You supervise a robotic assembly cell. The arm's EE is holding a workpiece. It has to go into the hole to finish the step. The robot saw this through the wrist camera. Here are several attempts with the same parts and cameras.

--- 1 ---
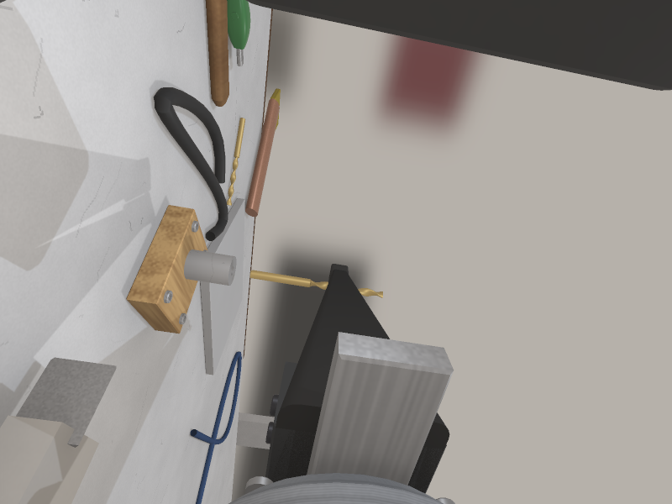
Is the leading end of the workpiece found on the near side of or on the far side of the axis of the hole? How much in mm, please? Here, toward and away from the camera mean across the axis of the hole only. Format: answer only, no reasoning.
0 mm
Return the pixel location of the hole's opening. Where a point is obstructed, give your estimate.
[232, 271]

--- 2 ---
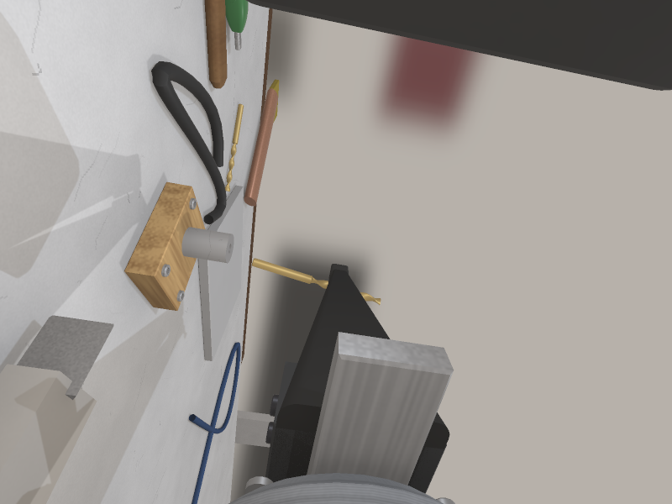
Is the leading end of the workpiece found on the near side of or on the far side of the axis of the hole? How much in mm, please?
Near side, 4 mm
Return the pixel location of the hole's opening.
[229, 248]

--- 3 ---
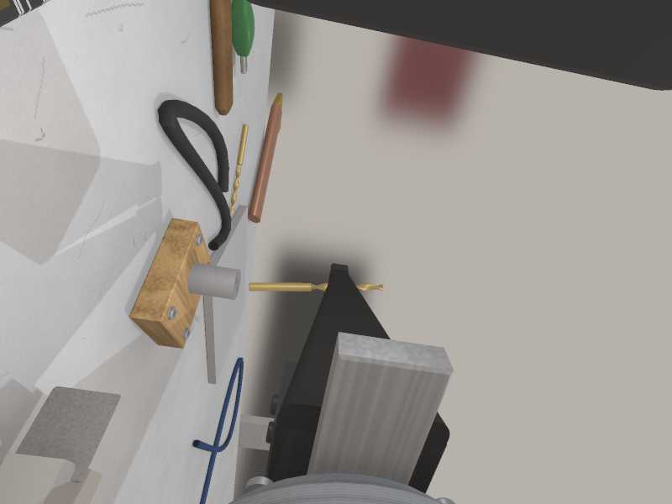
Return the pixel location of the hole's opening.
[237, 284]

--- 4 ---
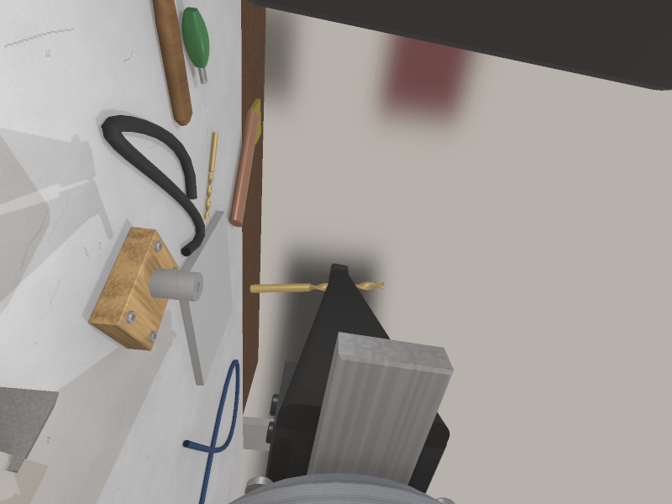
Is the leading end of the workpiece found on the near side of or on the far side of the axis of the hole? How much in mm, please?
Near side, 2 mm
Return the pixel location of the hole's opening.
[198, 287]

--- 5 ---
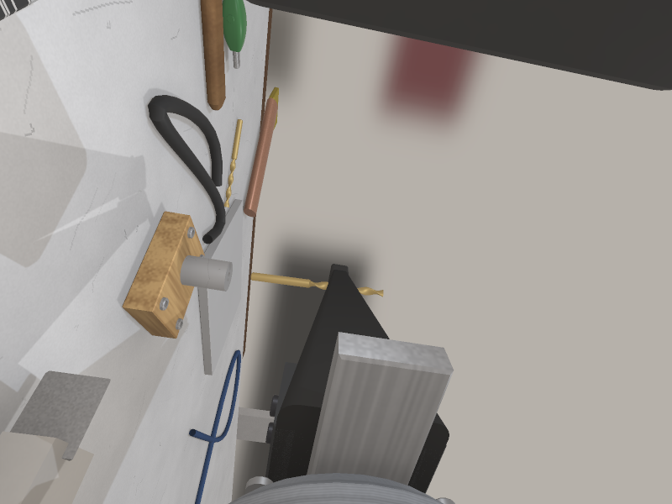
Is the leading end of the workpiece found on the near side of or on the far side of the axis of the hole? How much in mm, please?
Far side, 4 mm
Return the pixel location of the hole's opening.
[228, 276]

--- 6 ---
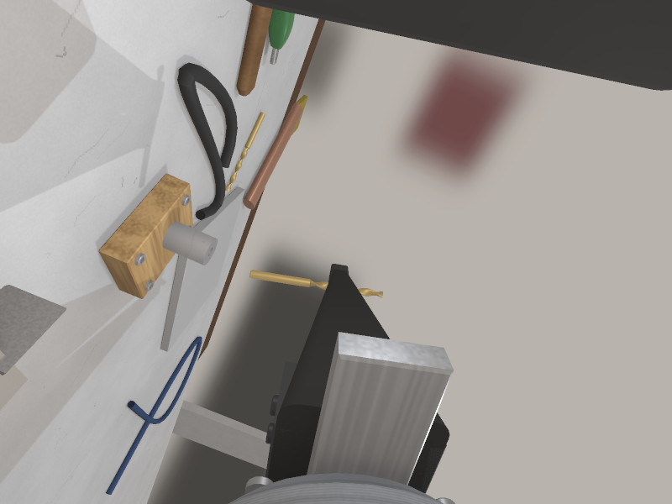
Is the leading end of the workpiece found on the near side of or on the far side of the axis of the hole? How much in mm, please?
Near side, 3 mm
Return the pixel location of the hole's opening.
[210, 251]

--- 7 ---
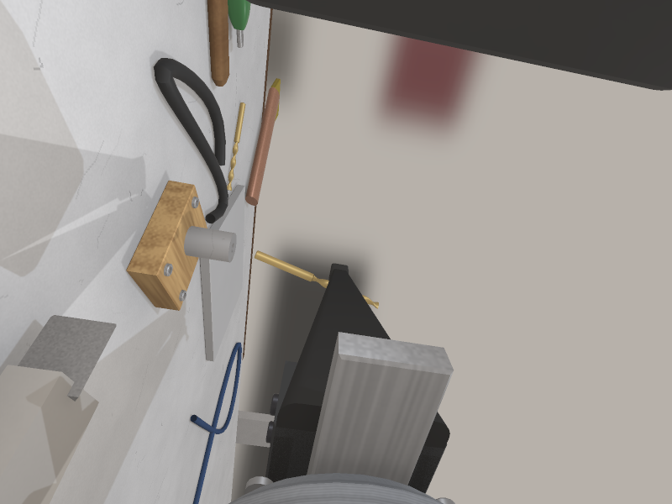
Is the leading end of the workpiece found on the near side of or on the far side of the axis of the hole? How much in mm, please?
Near side, 4 mm
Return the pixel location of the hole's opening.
[232, 247]

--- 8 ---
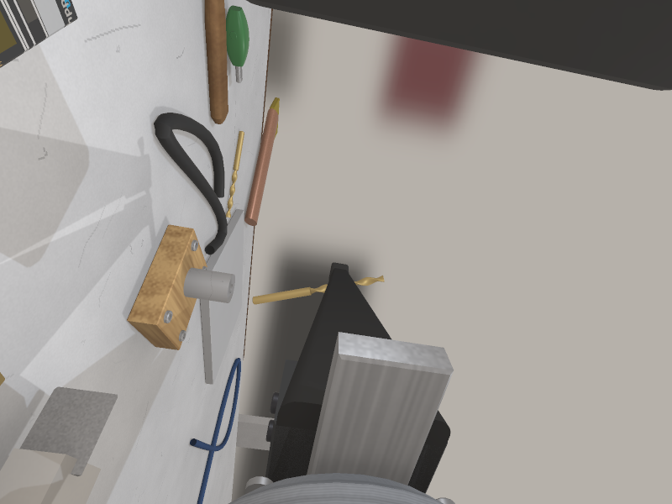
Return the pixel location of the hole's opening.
[231, 288]
